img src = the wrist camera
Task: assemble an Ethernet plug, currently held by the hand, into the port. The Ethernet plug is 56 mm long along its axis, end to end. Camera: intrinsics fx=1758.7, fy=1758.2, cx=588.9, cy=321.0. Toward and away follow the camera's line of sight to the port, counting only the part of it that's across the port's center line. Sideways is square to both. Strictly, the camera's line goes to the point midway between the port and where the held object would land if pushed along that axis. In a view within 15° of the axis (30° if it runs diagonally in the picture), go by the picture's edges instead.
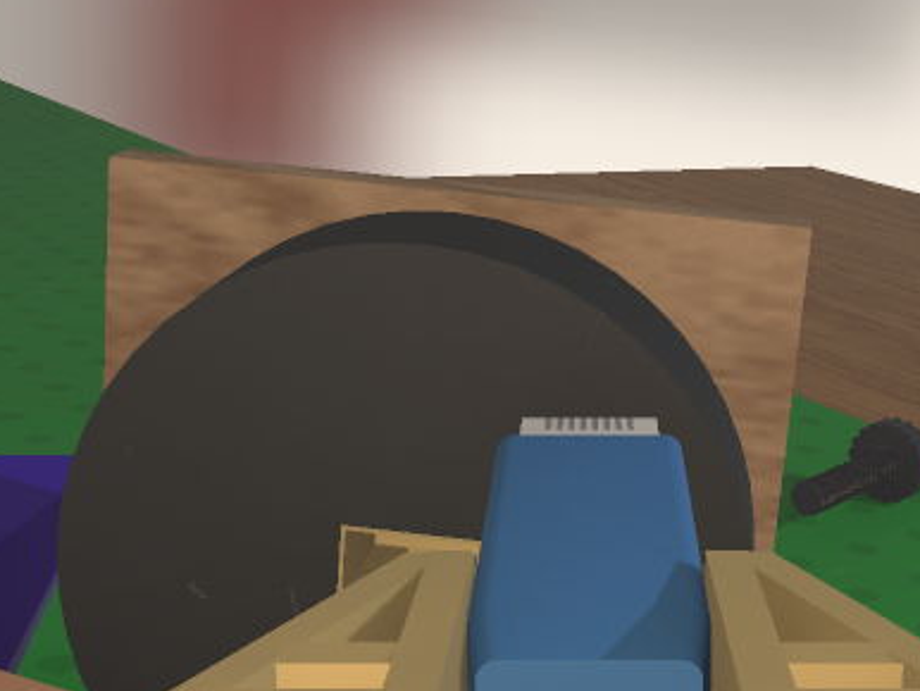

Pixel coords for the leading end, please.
(589, 453)

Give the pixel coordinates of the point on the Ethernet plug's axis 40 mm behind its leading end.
(589, 640)

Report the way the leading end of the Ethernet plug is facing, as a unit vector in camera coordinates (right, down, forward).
[0.00, -0.23, 0.97]

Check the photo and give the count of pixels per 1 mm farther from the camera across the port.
10.4

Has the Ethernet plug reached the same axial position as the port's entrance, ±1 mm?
yes

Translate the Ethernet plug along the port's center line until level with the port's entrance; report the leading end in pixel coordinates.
(589, 451)

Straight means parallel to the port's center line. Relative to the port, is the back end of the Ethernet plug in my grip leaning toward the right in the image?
Yes

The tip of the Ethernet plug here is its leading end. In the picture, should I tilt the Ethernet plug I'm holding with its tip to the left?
No

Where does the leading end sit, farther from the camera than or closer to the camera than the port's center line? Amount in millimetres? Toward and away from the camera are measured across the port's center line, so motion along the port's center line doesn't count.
closer, 17 mm

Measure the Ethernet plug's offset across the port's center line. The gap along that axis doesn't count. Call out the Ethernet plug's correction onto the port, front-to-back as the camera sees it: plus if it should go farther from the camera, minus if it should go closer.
+17 mm

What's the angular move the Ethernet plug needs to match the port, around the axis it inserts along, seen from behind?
5 degrees clockwise
